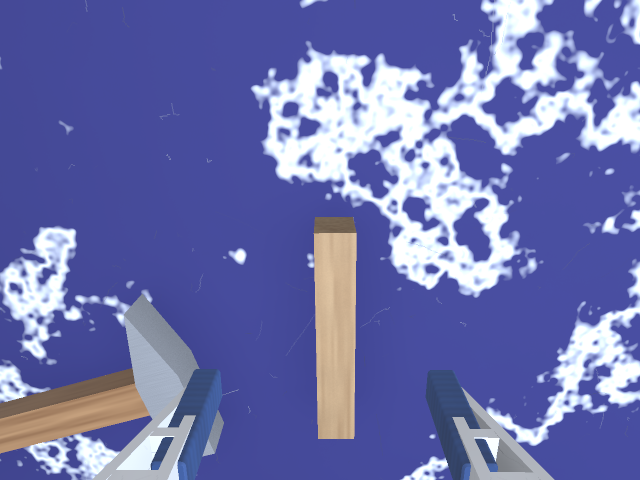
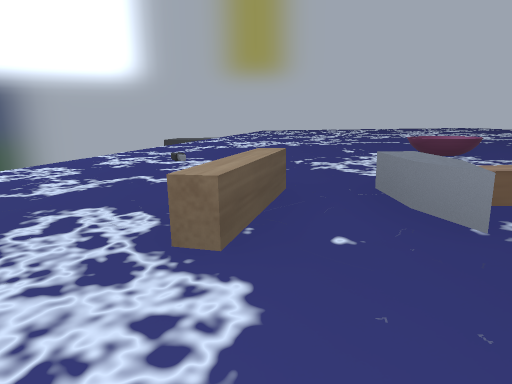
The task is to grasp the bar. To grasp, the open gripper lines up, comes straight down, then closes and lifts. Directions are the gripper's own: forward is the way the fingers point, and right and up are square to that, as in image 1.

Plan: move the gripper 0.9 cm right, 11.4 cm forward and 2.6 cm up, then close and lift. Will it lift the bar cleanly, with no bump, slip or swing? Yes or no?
No
